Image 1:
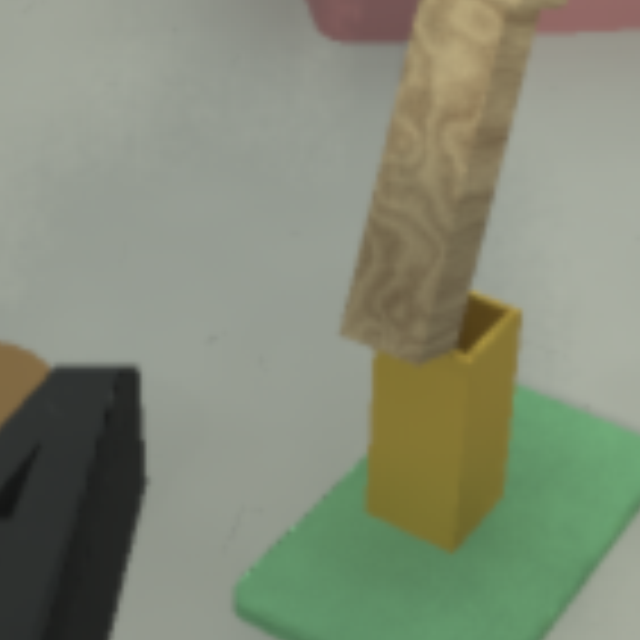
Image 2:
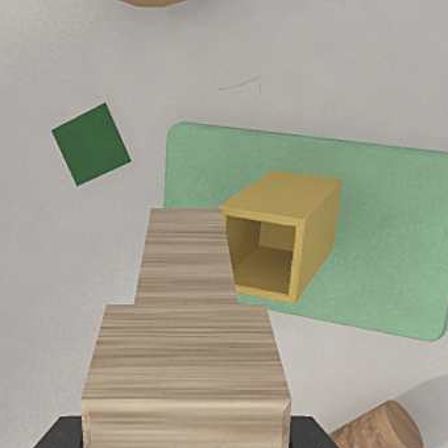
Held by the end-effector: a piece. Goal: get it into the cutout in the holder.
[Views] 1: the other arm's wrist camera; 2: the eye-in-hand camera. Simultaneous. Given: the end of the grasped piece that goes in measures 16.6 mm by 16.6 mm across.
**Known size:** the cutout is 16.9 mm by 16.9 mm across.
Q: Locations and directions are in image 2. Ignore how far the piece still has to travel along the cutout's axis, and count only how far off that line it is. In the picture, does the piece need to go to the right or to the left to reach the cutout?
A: It needs to go to the right.
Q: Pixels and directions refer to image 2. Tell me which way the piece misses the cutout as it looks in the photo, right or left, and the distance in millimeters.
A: Left, 16.8 millimeters
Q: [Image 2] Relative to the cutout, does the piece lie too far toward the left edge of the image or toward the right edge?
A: It lies too far toward the left edge.
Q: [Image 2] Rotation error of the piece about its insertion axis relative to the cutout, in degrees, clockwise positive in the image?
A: -3
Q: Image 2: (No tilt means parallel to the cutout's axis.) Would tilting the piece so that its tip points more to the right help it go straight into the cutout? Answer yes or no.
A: yes
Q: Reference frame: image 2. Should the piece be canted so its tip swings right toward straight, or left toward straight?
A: Right
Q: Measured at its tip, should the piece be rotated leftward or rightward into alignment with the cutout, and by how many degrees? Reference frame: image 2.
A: Rightward, 22°
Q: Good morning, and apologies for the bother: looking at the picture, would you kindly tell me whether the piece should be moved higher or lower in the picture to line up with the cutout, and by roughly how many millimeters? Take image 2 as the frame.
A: Lower, by 2.5 mm
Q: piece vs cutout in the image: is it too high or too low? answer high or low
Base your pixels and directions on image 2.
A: high
